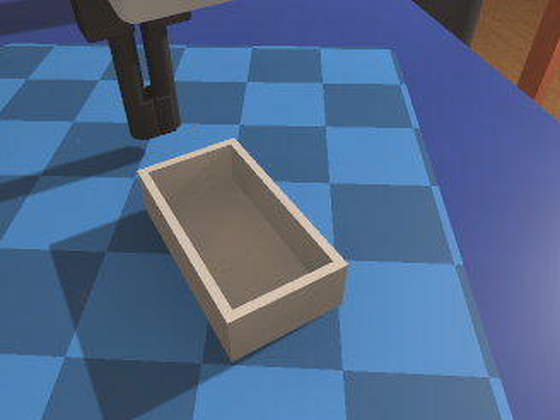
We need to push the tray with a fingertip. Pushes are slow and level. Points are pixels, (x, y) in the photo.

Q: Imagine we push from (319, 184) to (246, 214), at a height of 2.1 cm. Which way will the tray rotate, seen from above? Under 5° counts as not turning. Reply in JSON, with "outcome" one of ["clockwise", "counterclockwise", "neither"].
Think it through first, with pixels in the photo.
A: In the photo, it goes mostly left.
The center of mass is at (233, 238). Projected to the push's height, it's at (232, 221).
The push's line passes through the center of mass.
Pushing left, through the center of mass, slides it with almost no turn.
Answer: {"outcome": "neither"}
